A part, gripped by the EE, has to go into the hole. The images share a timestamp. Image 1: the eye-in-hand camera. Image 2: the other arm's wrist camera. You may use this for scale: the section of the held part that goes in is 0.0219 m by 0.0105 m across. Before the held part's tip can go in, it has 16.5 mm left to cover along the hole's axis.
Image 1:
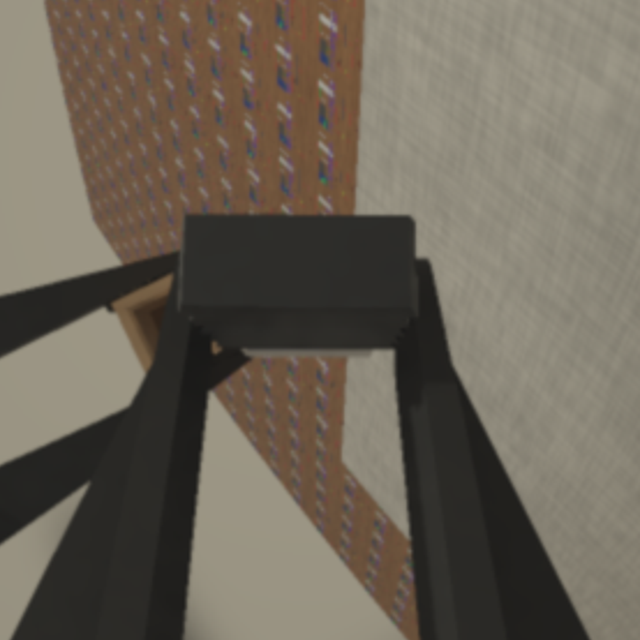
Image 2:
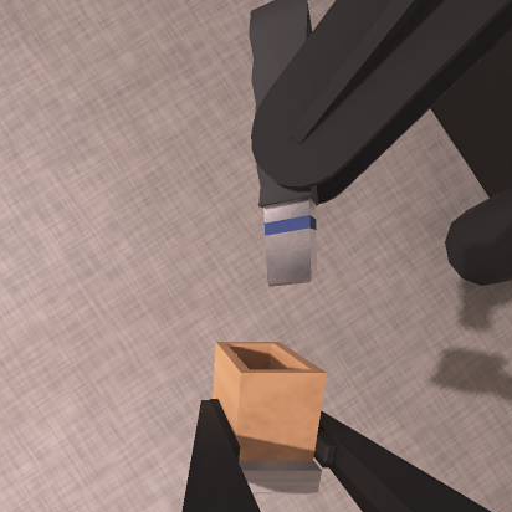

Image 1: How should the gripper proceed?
Swing the part's tail end 8 degrees down in the image, pivoting on its tip. Turn it 27 degrees counterclockwise, as seen from its tail end. Shift the part 23 mm left and 3 mm up in the image. Then guide it straight in.

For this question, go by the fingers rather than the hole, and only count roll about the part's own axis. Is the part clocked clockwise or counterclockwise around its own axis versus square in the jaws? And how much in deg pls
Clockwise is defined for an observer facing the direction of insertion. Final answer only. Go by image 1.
0 degrees

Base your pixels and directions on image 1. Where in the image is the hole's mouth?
(194, 312)

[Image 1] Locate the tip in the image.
(309, 329)

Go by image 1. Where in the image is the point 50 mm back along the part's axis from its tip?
(298, 275)

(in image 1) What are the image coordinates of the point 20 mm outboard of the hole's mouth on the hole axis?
(180, 311)

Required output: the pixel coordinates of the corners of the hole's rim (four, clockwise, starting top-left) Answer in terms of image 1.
(131, 310), (232, 261), (257, 313), (156, 362)

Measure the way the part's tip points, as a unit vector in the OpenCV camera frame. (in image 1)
[0.00, 0.33, 0.94]

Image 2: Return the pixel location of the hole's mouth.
(262, 354)

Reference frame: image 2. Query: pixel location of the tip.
(294, 280)

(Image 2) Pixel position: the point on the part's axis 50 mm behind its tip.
(287, 74)

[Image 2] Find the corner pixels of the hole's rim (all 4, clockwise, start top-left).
(229, 344), (271, 344), (305, 368), (252, 368)

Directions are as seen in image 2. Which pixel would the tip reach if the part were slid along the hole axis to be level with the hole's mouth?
(287, 338)

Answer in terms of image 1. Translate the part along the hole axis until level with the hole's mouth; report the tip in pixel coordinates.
(308, 328)
